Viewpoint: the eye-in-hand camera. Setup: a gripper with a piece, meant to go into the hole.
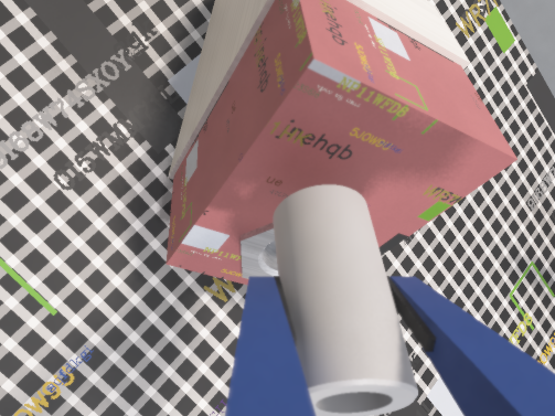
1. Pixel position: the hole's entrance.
(299, 258)
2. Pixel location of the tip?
(319, 216)
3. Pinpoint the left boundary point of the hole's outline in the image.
(263, 263)
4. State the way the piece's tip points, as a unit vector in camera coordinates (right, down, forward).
[0.00, -0.80, 0.60]
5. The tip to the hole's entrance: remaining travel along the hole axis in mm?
11.1 mm
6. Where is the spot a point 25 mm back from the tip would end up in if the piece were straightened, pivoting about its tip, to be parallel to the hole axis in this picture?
(331, 285)
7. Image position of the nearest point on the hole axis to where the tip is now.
(302, 281)
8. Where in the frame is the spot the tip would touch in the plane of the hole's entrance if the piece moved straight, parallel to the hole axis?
(314, 190)
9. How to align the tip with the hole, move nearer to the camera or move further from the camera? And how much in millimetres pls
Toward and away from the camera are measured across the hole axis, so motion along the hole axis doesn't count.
39.6 mm further
